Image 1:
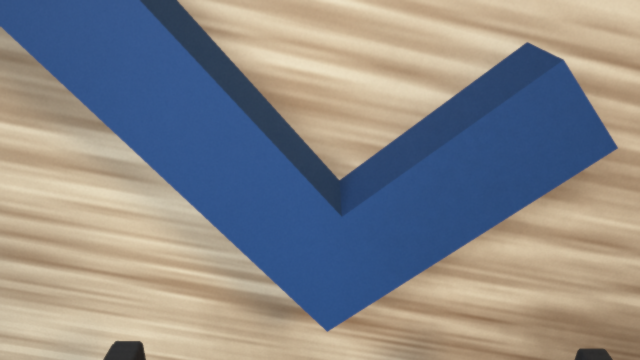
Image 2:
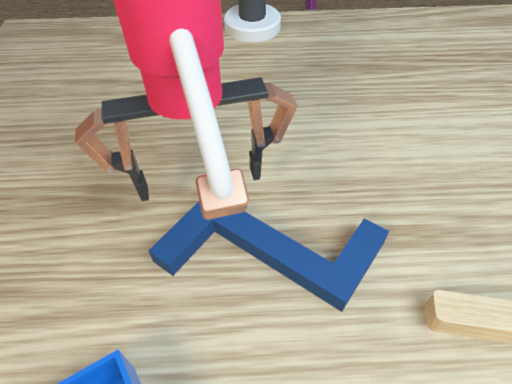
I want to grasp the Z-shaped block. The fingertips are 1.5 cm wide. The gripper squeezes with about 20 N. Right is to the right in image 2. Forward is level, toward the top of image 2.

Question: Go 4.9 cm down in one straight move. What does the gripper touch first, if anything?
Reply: The table
